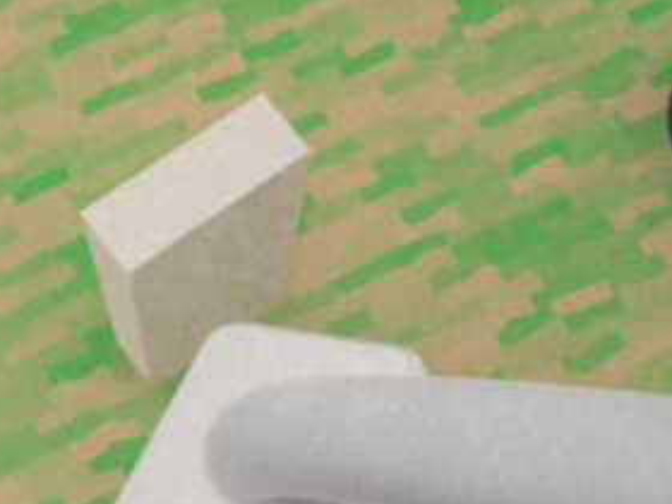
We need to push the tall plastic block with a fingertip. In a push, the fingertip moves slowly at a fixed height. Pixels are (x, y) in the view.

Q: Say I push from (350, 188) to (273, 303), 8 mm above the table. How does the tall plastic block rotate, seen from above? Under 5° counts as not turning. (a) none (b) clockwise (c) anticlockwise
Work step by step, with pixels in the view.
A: In the view, it goes mostly down.
The center of mass is at (199, 259). Projected to the push's height, it's at (202, 308).
The push's line passes right of the center of mass.
Pushing down, right of the center of mass, turns it clockwise.
Answer: b
